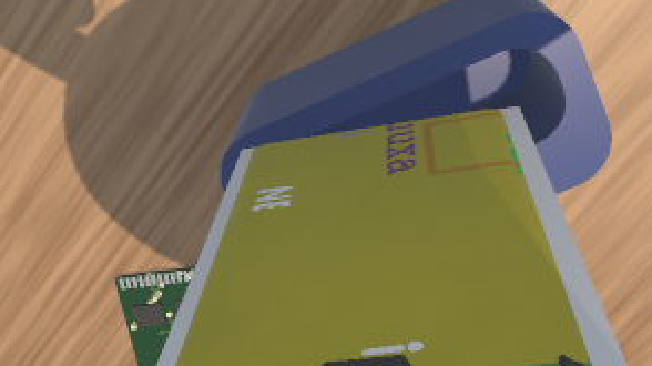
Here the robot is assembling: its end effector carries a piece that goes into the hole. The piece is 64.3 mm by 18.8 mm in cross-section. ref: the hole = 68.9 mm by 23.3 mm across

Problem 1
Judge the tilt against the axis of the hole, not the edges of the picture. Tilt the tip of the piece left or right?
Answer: Left
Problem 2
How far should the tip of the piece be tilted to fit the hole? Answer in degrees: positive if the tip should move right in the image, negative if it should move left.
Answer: -2°
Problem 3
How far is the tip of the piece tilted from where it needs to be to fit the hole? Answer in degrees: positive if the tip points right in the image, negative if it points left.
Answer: +2°
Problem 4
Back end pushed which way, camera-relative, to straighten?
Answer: Toward the camera.
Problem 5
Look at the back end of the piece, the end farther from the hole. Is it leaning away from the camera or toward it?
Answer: Away
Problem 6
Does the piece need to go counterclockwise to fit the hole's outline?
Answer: Yes
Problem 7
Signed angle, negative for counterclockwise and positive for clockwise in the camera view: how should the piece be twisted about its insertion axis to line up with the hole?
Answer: -14°
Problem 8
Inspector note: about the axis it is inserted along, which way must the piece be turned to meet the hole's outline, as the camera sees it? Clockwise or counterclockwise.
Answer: counterclockwise
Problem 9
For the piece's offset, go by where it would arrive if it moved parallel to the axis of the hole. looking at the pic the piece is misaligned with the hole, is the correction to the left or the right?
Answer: to the right
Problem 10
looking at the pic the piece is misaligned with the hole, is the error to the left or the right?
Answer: to the left
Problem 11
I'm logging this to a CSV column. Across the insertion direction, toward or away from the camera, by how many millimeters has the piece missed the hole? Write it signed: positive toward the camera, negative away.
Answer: -2.9
